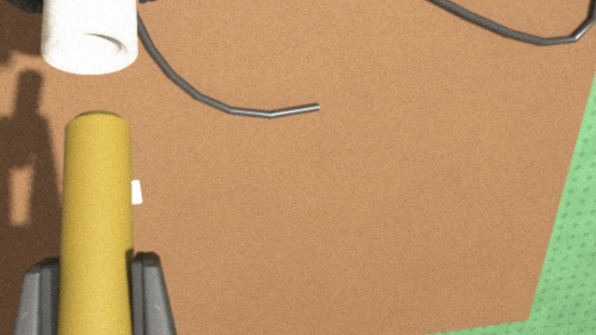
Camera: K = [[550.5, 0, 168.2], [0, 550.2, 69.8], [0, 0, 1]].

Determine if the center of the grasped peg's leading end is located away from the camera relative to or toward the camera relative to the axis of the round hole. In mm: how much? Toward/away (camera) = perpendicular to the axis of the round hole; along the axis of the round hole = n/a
toward, 4.5 mm
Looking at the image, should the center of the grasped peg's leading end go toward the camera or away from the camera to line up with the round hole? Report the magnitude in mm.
away, 4.5 mm
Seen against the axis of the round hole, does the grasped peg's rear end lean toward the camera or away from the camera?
toward
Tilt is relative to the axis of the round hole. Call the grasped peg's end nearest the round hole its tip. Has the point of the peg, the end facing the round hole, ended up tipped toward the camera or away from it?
Away from it
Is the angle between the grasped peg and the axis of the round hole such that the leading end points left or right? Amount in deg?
0°
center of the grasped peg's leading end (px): [98, 121]
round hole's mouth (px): [89, 53]
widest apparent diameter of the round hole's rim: 65 px
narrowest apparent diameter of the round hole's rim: 31 px
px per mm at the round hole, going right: 3.8
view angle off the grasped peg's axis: 65°
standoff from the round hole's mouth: 21.4 mm
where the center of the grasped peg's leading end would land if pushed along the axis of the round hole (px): [98, 44]
